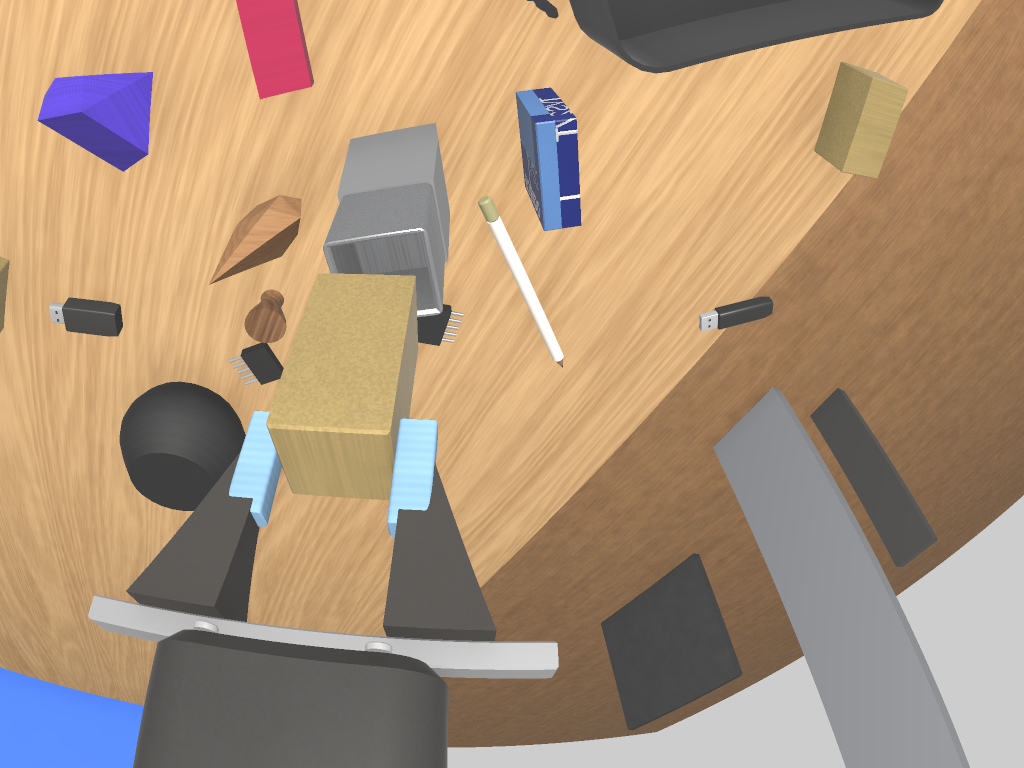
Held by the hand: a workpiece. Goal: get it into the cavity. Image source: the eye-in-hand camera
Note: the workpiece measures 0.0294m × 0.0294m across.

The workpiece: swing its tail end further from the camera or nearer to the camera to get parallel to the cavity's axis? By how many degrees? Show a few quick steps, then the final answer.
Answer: If it were straight, the workpiece would be seen about 38° from end-on
It's seen about 41° from end-on
Its tail end leans 41 - 38 = 3° further from the camera, so its tip points nearer to the camera
=> Nearer, 3°
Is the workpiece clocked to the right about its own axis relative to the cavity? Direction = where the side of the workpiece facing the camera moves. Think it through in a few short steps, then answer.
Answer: Across its tip, its midline runs from [327, 309] to [414, 312]
Matched to the cavity, that would run from [328, 315] to [414, 306]
So it's rolled about 10° to the right
=> Yes
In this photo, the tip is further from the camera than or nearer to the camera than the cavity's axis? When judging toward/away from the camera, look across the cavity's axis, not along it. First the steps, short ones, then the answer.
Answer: Tip at [370, 310], cavity at [384, 280]
Gap along the axis ≈ 25.4 mm
Pushed straight in, it lands at [379, 266]
Its miss has a component of 12.8 px nearer to the camera
Scale that way ≈ 2.38 px/mm
Offset = 12.8 / 2.38 = 5.4 mm
=> Nearer
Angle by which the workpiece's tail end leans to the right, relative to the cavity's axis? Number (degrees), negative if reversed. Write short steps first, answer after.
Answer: Tip at [370, 310]
50 mm back along its center line: [341, 439]
If it were straight, that would be at [348, 433]
The difference has a component of 6.7 px to the left
At about 3.95 px/mm, that's 6.7 / 3.95 = 1.7 mm
Its tail end leans asin(1.7 / 50) = 2° that way, so its tip points to the right
=> -2
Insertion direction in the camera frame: [-0.07, -0.70, 0.71]
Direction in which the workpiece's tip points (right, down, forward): [-0.02, -0.73, 0.68]
